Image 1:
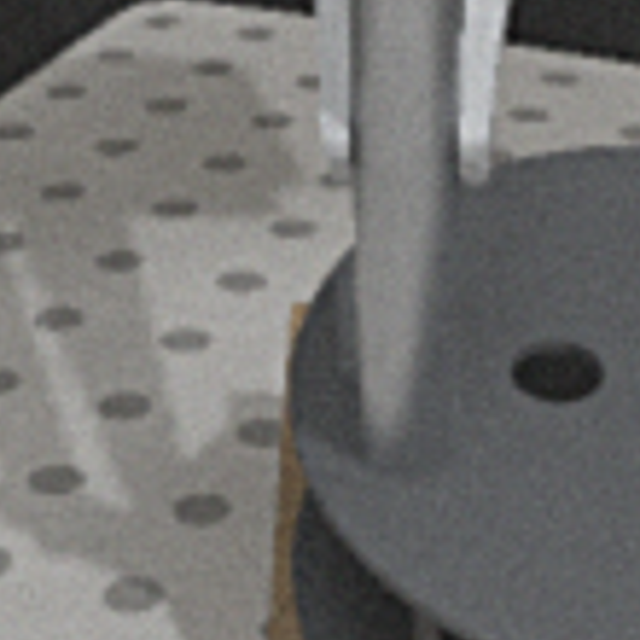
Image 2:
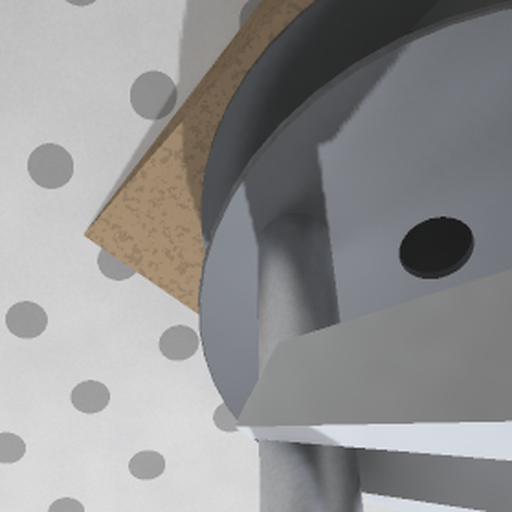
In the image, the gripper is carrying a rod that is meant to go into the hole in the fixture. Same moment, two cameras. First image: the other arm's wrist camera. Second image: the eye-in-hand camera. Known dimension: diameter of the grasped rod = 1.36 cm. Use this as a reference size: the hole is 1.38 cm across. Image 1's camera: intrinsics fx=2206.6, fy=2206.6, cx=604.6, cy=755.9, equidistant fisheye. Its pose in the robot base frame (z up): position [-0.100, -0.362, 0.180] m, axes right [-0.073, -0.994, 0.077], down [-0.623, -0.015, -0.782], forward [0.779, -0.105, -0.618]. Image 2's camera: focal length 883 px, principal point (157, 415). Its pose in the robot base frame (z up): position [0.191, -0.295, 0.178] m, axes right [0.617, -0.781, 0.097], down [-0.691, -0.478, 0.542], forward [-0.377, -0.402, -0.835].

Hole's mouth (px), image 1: (557, 371)
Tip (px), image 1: (410, 444)
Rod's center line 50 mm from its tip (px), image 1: (406, 154)
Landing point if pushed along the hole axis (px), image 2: (293, 243)
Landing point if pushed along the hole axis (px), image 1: (410, 446)
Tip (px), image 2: (293, 244)
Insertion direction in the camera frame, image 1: [-0.09, 0.62, 0.78]
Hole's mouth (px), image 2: (436, 248)

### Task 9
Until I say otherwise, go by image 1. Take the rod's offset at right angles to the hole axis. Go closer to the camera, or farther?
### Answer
Farther.

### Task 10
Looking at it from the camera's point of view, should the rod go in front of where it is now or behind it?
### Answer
behind

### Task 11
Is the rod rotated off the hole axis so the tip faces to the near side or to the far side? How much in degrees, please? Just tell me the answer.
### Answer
Far side, 0.1°
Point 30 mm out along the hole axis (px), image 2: (469, 349)

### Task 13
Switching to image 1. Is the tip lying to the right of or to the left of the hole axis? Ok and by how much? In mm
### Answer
Left, 20 mm

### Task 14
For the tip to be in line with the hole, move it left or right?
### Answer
Right
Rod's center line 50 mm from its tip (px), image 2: (305, 422)
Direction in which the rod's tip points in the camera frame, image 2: [0.08, -0.67, 0.74]
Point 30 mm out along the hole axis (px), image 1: (574, 208)
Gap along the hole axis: 0 mm

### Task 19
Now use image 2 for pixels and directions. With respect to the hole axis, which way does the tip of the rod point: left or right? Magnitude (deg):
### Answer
Right, 1.2°
